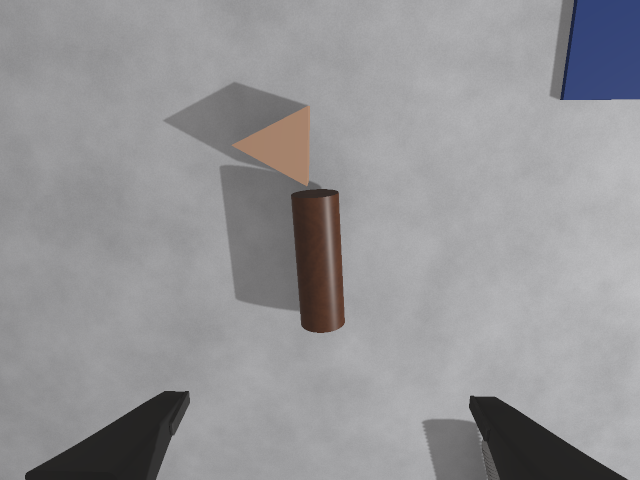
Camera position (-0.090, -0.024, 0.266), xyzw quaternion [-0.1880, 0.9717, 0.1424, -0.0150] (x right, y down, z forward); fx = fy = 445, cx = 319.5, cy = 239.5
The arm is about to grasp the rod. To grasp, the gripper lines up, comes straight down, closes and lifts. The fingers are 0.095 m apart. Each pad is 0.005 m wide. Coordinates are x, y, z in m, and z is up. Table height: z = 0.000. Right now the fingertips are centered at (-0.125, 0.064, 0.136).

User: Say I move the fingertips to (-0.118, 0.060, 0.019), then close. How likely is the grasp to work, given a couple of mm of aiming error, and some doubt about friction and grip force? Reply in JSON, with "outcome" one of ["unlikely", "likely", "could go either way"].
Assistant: {"outcome": "could go either way"}
